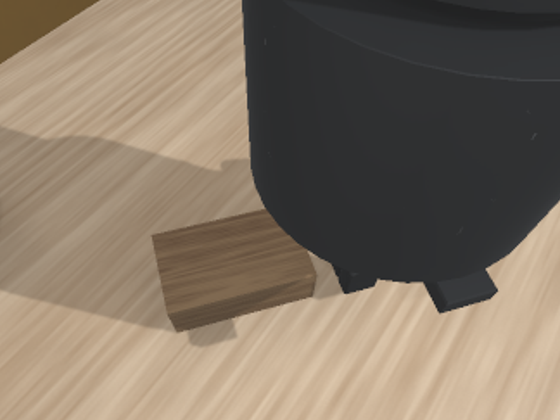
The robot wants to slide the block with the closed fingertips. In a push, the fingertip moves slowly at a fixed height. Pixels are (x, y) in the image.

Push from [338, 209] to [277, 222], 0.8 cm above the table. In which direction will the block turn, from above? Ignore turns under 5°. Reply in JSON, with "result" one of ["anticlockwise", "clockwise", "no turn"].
{"result": "anticlockwise"}
